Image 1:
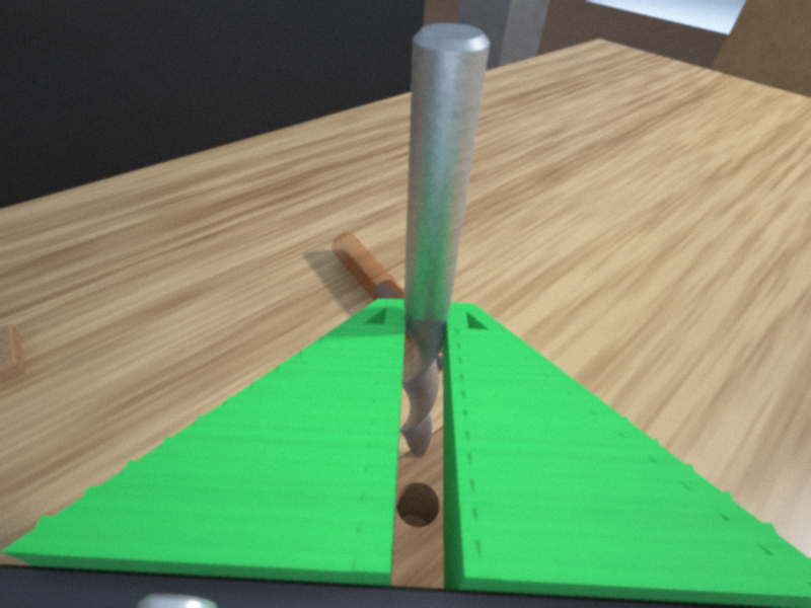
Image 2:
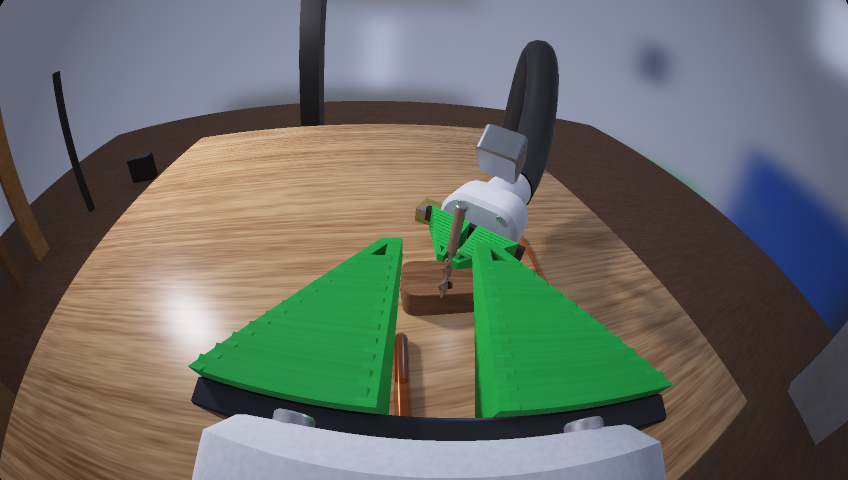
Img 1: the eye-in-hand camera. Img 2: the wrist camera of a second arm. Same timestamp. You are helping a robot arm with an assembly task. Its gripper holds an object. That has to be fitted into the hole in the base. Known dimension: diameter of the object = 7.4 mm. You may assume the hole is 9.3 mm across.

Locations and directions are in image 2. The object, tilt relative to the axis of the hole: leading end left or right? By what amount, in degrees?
1.2 deg left
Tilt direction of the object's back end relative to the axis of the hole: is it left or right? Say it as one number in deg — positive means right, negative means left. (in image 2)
1.2
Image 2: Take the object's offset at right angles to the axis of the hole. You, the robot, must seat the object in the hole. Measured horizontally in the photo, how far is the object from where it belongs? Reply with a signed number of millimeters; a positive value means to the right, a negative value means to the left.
-3.7 mm
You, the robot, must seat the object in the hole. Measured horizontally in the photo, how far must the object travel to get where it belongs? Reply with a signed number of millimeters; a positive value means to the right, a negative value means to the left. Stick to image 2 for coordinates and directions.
+3.7 mm
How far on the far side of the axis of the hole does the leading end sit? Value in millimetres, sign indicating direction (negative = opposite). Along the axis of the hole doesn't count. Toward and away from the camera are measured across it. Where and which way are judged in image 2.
-13.0
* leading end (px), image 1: [414, 443]
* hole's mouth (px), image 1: [417, 504]
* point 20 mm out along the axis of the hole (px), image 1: [425, 463]
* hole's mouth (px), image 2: [448, 284]
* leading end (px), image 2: [441, 294]
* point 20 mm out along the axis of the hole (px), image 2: [452, 267]
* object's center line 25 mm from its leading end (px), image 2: [446, 272]
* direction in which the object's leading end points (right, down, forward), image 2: [-0.12, 0.78, 0.61]
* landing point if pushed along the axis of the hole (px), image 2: [441, 294]
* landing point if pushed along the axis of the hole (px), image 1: [414, 444]
